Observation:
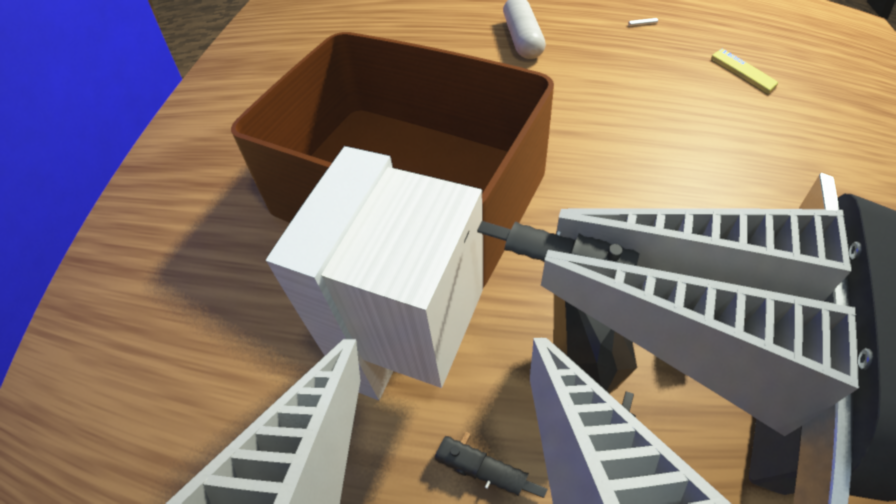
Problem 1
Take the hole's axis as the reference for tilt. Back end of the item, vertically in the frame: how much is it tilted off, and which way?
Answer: 2°, down

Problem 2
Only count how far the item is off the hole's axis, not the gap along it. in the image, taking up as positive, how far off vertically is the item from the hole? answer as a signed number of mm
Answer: +3.8 mm

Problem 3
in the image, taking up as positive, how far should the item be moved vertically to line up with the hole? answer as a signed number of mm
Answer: -3.8 mm

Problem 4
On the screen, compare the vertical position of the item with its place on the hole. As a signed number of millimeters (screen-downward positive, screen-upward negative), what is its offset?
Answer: -3.8 mm
